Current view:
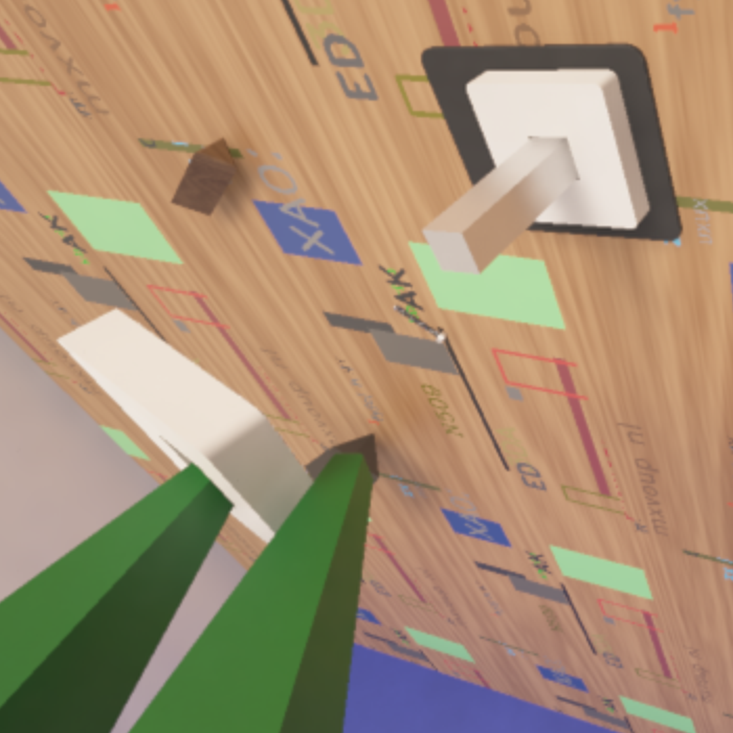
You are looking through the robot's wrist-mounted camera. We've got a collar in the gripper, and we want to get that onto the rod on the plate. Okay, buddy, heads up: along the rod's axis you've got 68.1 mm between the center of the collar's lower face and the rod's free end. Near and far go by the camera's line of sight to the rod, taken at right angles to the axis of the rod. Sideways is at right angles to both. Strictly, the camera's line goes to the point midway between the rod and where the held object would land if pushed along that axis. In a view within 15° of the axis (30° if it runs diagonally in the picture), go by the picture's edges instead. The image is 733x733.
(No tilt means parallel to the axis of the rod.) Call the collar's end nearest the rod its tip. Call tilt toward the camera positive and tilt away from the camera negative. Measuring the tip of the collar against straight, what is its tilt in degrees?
+12.0°
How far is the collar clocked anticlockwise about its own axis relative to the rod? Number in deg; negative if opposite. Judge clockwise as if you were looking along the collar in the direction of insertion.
-9.5
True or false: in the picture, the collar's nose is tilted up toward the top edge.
False
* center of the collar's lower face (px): (249, 436)
